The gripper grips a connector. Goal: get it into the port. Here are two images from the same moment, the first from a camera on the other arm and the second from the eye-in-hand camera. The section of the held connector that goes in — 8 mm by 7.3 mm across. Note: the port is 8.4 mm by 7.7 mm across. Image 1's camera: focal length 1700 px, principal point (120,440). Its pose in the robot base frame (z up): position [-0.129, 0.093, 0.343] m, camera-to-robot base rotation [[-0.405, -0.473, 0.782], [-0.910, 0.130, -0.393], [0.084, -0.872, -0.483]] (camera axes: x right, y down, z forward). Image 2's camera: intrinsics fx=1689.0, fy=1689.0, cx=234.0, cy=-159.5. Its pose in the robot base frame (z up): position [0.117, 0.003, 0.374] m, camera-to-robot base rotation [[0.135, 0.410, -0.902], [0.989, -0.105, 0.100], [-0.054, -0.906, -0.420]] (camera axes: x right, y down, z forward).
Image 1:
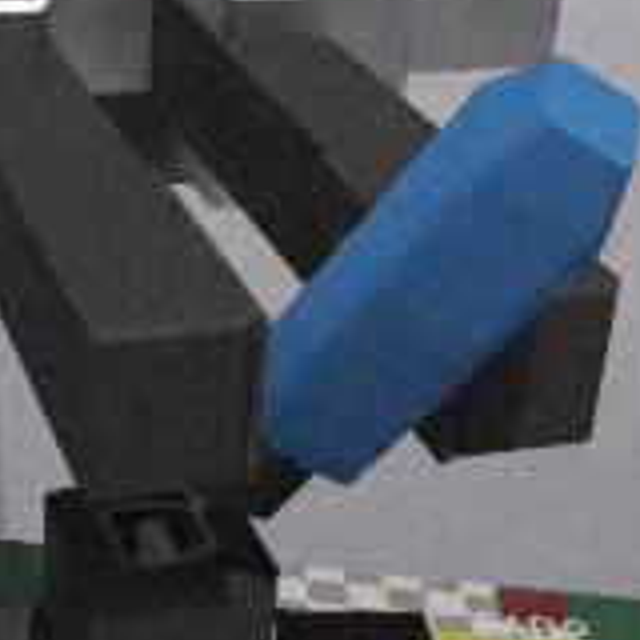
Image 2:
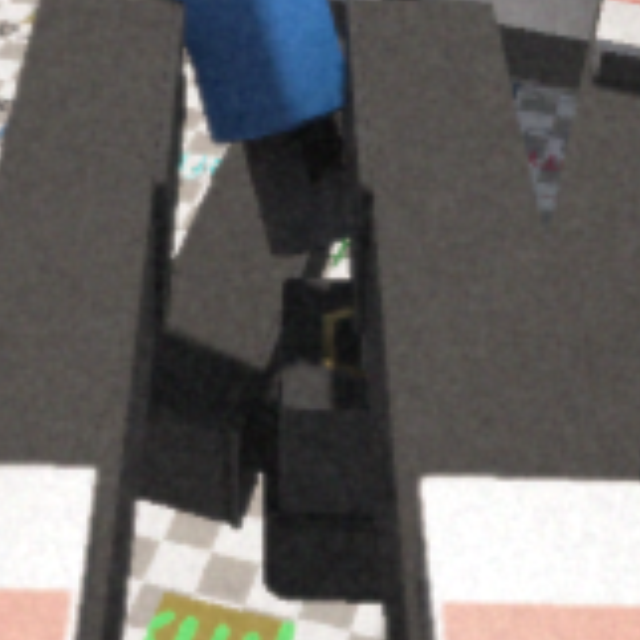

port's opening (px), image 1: (158,531)
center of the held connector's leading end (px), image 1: (238,479)
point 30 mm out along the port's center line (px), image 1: (170,235)
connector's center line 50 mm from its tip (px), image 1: (585,118)
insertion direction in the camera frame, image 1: [-0.02, 0.86, 0.50]
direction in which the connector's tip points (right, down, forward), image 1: [-0.41, 0.50, 0.76]
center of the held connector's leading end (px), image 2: (316,244)
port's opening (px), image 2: (374,341)
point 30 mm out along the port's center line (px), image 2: (388,82)
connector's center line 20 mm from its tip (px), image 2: (263,48)
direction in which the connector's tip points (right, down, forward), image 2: [0.26, 0.96, -0.10]
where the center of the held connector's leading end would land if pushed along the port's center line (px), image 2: (314,307)
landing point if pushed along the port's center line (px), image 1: (233,552)
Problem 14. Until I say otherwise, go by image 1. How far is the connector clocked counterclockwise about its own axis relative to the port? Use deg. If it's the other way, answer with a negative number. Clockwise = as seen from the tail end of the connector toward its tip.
-27.0
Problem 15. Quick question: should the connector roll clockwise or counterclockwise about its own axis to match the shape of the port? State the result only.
counterclockwise
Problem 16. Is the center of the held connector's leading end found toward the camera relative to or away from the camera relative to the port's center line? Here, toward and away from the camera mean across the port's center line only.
toward
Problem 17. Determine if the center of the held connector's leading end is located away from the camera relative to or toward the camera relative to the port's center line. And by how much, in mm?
toward, 3 mm
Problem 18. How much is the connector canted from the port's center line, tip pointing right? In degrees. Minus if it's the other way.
-25.0
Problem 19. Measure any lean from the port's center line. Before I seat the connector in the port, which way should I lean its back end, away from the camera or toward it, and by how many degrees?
Away from the camera, by 24.2 degrees.
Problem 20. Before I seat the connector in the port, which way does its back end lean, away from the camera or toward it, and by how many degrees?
Toward the camera, by 24.2 degrees.
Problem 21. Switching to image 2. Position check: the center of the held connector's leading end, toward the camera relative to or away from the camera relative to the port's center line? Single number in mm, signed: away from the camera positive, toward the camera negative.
4
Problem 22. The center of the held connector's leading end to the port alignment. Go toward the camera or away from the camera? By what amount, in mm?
toward, 4 mm
